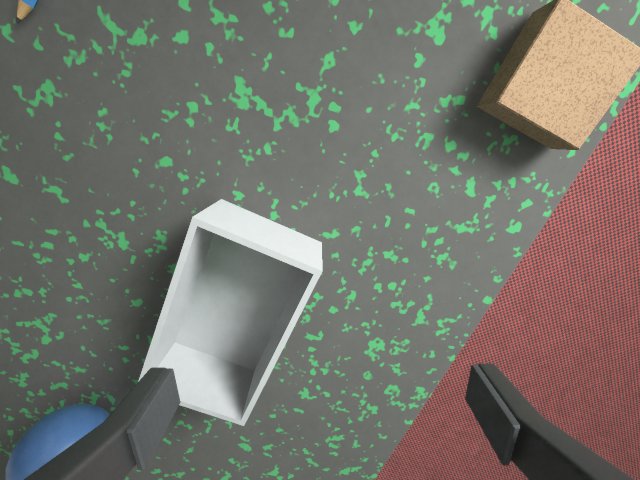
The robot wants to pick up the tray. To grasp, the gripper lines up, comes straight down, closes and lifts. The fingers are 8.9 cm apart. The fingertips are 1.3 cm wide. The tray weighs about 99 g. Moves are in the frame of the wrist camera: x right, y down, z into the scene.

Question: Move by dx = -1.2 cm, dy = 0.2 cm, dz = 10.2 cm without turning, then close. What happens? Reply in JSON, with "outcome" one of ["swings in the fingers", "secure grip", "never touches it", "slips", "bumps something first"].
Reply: {"outcome": "secure grip"}

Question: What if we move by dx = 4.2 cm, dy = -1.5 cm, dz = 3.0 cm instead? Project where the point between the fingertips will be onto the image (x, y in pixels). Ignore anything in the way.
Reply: [425, 309]

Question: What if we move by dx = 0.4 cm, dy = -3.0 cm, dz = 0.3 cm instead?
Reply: [333, 284]

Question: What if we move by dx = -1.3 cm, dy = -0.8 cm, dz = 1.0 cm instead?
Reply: [283, 344]

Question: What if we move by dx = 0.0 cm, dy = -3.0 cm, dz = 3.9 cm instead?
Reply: [321, 272]

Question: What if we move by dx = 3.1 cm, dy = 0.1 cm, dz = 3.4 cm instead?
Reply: [394, 345]

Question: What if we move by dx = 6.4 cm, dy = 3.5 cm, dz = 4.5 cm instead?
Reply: [459, 410]

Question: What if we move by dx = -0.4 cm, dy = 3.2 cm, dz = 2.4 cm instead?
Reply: [310, 434]

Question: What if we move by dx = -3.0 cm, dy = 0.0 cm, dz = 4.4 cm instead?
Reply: [255, 336]
